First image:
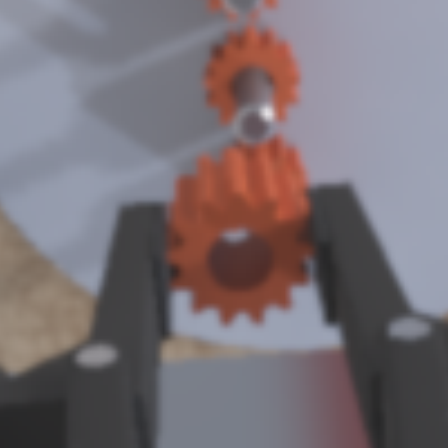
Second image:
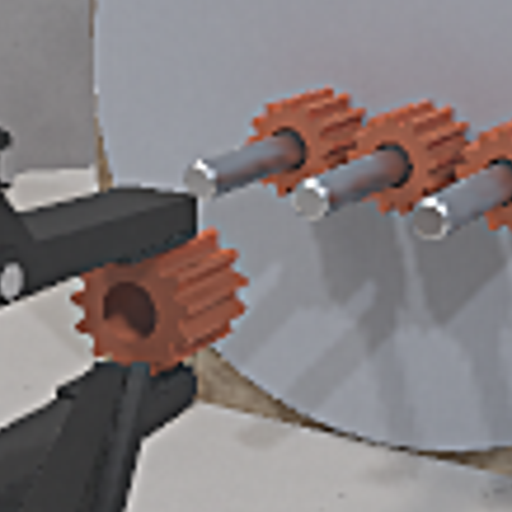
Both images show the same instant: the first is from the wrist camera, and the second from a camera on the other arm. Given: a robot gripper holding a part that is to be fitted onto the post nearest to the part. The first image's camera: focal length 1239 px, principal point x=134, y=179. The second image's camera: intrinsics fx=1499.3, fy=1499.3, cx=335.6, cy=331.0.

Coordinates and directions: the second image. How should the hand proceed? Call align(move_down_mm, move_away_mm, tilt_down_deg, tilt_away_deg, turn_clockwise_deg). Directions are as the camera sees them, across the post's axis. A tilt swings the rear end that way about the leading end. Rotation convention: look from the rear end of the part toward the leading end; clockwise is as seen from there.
align(-4.9, 0.3, 0, 5, 0)
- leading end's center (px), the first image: x=234, y=210
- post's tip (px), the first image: x=254, y=126
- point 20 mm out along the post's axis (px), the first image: x=255, y=152
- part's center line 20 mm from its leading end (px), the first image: x=240, y=261
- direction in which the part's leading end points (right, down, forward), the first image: [0.03, -0.35, 0.93]
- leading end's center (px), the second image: x=191, y=282
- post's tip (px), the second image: x=308, y=201
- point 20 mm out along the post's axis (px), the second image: x=255, y=224
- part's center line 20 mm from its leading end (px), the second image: x=129, y=312
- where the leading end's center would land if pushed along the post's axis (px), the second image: x=319, y=223
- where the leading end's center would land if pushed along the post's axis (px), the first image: x=234, y=140
